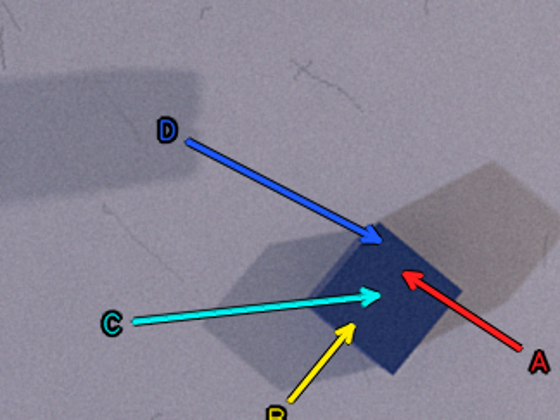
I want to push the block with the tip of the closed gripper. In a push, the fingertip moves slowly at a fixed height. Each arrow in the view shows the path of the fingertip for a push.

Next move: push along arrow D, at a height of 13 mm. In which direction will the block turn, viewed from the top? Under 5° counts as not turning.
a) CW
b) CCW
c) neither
a
